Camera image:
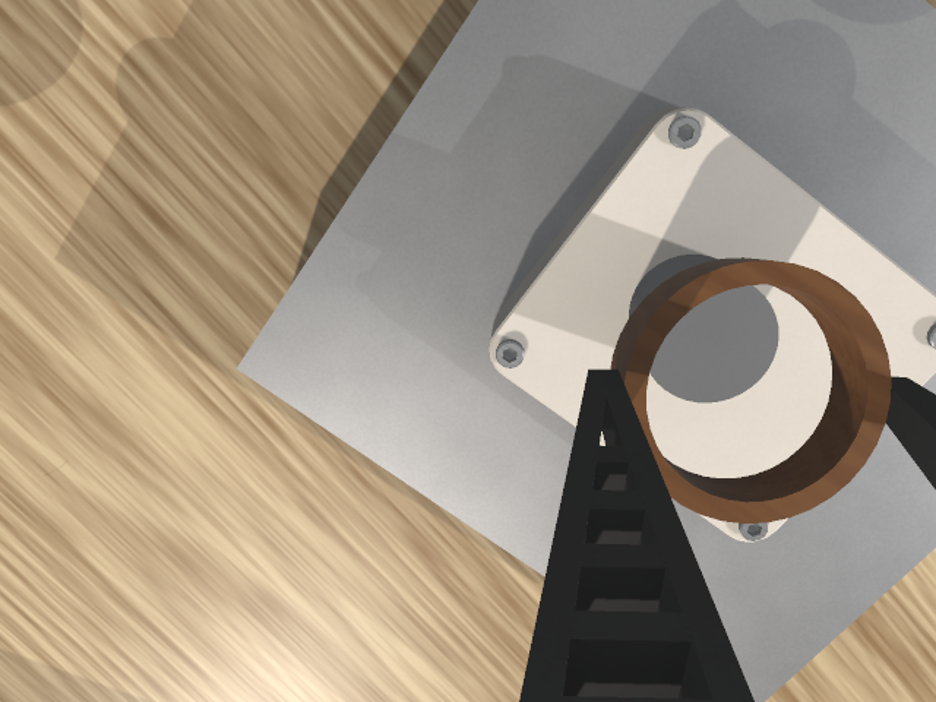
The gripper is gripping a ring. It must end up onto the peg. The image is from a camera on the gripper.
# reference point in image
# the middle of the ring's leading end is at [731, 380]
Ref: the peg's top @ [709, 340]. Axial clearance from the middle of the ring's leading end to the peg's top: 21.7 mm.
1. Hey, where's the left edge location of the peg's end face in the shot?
[641, 339]
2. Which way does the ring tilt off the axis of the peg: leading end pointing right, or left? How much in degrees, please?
5° left
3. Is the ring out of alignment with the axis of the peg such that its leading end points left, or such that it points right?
left
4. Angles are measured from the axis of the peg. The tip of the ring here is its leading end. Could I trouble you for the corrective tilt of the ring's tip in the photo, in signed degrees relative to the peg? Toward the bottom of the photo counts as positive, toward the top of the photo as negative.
-9°
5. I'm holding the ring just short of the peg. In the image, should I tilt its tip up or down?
Up
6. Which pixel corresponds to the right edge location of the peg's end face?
[778, 342]
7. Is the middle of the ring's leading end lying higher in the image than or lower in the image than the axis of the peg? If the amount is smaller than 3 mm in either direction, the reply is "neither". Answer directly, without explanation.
neither
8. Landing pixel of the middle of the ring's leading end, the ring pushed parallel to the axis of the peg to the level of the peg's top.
[703, 342]
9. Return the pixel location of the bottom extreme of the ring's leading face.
[724, 498]
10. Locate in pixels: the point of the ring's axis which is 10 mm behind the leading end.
[753, 393]
